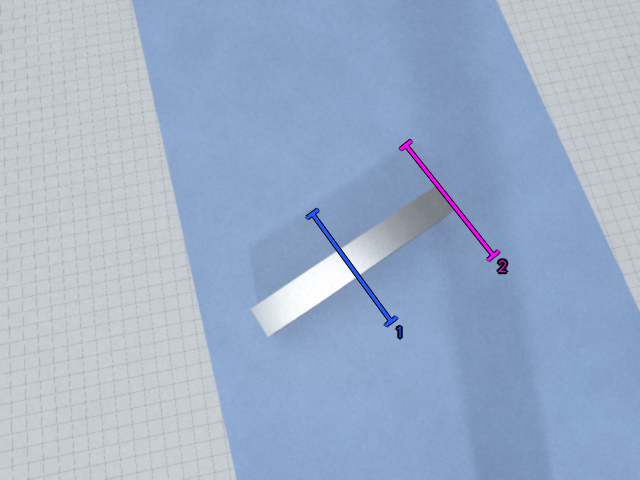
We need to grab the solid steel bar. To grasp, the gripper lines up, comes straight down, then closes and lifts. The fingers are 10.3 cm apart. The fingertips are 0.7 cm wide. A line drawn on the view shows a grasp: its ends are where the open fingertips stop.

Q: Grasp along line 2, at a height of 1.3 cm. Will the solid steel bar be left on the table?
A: Yes.
